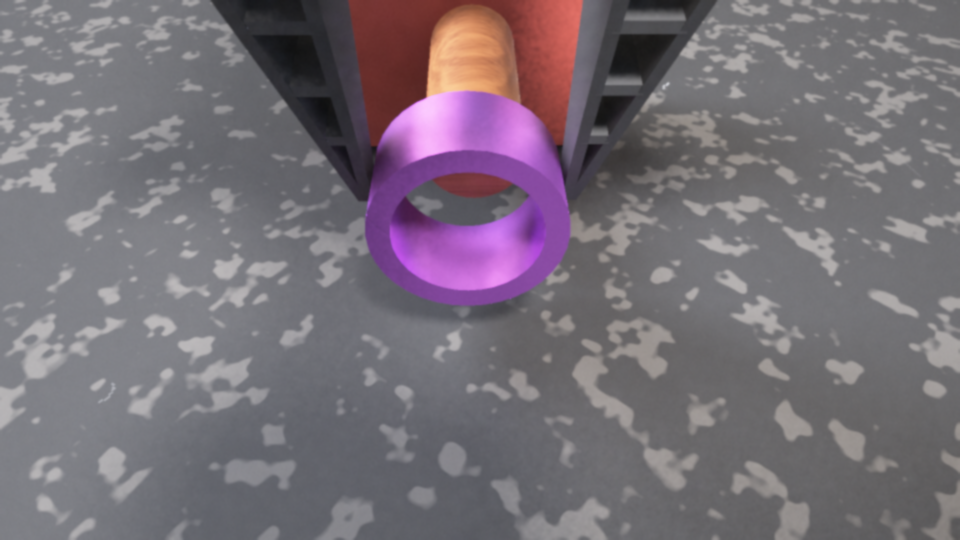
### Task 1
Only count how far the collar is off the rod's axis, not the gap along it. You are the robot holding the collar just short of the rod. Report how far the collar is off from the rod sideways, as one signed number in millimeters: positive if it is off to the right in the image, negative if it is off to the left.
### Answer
-1.4 mm
